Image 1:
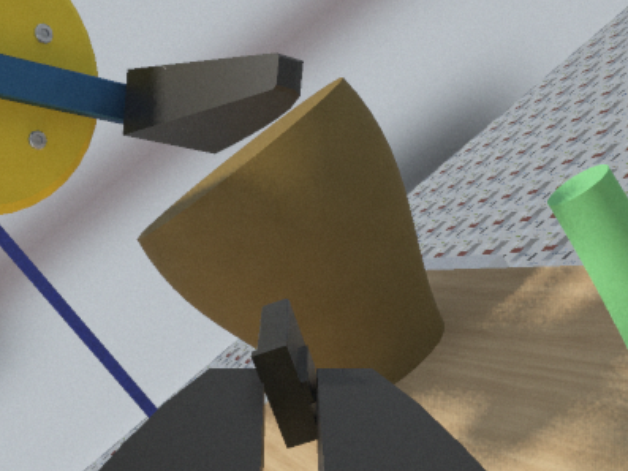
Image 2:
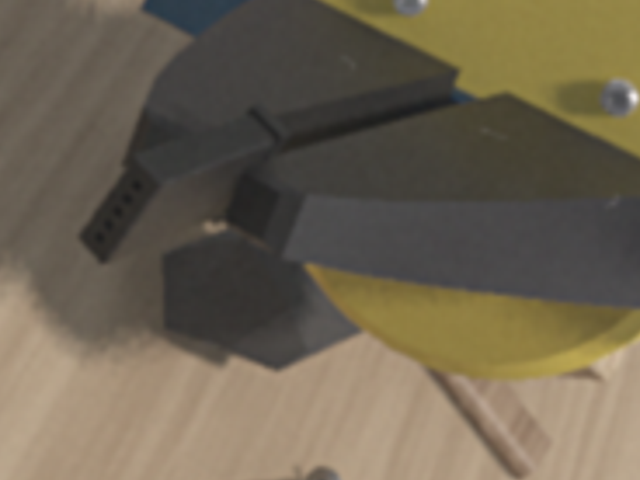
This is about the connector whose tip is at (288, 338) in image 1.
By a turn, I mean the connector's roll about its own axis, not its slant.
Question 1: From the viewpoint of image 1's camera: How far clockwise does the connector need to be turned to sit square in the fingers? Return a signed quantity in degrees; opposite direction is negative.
19
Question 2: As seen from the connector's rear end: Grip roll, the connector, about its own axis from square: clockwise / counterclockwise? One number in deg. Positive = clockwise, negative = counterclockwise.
-19
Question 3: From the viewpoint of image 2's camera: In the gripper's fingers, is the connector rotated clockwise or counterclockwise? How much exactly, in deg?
Clockwise, 19 deg
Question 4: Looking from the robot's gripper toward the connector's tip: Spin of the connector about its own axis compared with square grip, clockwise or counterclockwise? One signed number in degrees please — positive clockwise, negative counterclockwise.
-19
